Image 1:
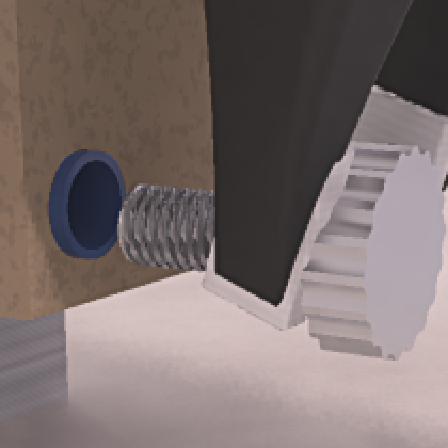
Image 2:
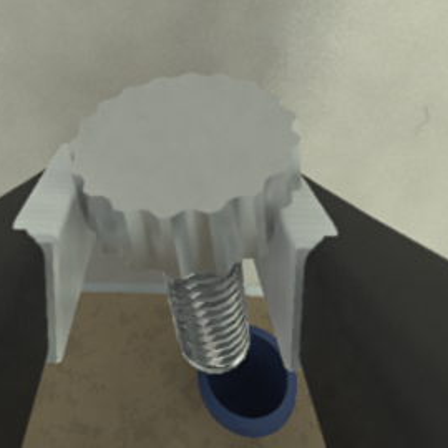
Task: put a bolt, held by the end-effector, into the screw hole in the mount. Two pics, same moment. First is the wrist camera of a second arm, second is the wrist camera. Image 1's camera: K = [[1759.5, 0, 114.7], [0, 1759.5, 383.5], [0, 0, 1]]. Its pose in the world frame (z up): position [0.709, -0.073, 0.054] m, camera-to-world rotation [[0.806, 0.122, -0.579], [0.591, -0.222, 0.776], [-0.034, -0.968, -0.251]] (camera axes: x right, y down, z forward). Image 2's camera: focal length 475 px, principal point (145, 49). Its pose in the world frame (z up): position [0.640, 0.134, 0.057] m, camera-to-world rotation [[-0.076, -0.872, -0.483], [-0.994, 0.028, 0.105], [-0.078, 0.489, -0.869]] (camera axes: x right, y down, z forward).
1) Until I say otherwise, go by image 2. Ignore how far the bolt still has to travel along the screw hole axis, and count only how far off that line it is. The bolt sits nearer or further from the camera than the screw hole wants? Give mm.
Further, 3 mm.

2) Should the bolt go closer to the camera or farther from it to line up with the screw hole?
Closer

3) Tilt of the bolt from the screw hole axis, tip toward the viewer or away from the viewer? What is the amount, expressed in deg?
Toward, 2 degrees

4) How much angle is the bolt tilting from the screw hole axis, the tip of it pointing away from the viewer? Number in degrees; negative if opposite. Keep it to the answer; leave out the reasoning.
-2

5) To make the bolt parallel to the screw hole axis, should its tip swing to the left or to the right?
Left

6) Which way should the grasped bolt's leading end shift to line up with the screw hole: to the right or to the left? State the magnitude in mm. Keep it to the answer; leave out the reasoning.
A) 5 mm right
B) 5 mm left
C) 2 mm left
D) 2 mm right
A

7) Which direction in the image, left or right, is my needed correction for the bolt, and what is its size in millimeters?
Right, 5 mm

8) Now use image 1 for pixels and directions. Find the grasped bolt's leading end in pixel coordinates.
(137, 223)

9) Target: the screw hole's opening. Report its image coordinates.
(94, 205)

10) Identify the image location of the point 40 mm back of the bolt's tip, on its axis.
(393, 253)

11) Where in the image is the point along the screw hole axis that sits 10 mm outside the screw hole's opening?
(151, 209)

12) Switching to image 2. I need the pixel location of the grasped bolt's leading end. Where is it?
(213, 337)

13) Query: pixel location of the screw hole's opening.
(246, 372)

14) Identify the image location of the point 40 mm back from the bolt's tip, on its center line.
(182, 141)

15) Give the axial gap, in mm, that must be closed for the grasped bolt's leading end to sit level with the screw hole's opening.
4 mm

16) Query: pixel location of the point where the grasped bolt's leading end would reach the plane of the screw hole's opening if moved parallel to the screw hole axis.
(213, 350)

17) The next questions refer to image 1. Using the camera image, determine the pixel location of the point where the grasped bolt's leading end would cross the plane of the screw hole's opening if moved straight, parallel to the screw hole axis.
(116, 221)
